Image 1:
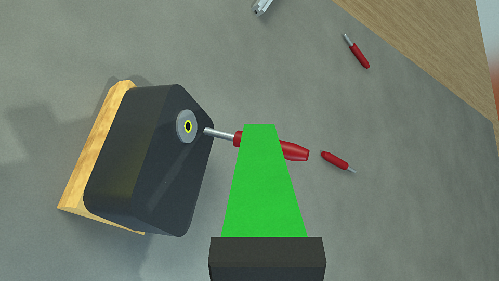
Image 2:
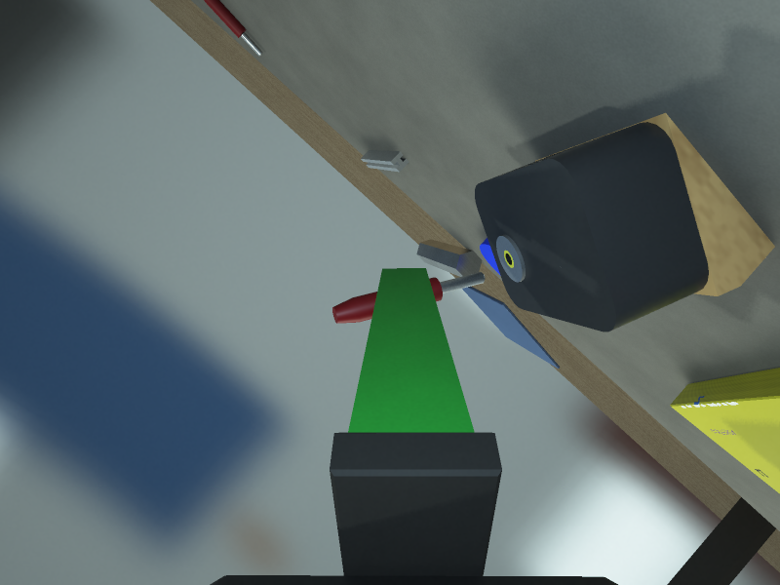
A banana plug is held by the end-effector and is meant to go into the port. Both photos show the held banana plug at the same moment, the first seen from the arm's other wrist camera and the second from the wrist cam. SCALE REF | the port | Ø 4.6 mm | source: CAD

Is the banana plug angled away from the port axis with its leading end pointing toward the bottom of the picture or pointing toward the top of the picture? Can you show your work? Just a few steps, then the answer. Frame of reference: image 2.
Leading end at [482, 277]
50 mm back along its center line: [347, 312]
If it were straight, that would be at [350, 332]
The difference has a component of 19.5 px toward the top of the picture
At about 3.05 px/mm, that's 19.5 / 3.05 = 6.4 mm
Its rear end leans asin(6.4 / 50) = 7° that way, so its leading end points toward the bottom of the picture
Answer: Down

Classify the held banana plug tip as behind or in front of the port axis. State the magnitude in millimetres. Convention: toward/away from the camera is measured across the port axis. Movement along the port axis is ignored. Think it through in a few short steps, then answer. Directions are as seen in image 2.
Image 2: leading end at [482, 277], port at [508, 259]
Image 1: leading end at [204, 130], port at [188, 126]
Let g be the gap along the axis, d the offset away from image 2's camera, and s the offset downward in image 2
s ≈ 2.4 mm
In image 2 it looks 10.5 mm out along the axis: 0.93 g + 0.36 d = 10.5
In image 1 it looks 2.4 mm across the axis (down is positive): -0.94 d - 0.34 s = 2.4
Solving: g = 12.6 mm, d = -3.4 mm
Answer: 3.4 mm in front

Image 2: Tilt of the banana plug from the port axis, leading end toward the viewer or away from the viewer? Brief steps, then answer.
If it were straight, the banana plug would be seen about 72° from end-on
It's seen about 61° from end-on
Its rear end leans 72 - 61 = 11° toward the viewer, so its leading end points away from the viewer
Answer: Away

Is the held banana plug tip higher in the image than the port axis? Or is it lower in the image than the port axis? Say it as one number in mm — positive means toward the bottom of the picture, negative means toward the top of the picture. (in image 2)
+2.4
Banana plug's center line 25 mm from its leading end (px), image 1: [249, 141]
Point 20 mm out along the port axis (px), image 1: [220, 125]
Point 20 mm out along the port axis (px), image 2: [458, 279]
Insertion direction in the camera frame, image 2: [0.92, -0.38, 0.13]
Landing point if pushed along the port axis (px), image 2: [514, 263]
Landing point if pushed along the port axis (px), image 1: [184, 130]

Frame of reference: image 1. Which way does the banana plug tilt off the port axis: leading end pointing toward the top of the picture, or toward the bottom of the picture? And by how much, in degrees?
13° up

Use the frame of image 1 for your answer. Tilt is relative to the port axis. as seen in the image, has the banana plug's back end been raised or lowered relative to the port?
it's been lowered.
